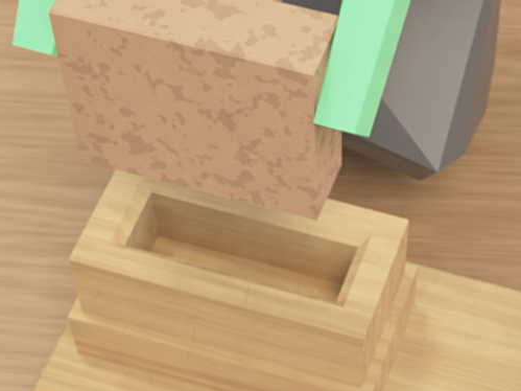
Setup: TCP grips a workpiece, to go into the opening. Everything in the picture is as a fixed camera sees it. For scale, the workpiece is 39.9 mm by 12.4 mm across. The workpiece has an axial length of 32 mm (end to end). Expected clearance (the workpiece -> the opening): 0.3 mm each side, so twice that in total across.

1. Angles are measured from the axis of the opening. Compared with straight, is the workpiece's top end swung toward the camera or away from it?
The top end is swung away from the camera.
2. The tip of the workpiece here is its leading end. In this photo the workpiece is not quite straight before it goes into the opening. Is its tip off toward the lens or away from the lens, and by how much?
Toward the lens, 2°
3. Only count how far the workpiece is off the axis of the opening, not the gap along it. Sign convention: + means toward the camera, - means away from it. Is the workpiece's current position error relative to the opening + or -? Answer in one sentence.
The error is +.
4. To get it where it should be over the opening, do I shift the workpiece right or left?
right
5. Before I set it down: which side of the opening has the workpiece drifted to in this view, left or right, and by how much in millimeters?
Left, 4 millimeters
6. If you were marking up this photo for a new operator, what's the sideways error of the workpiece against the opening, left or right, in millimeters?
Left, 4 mm
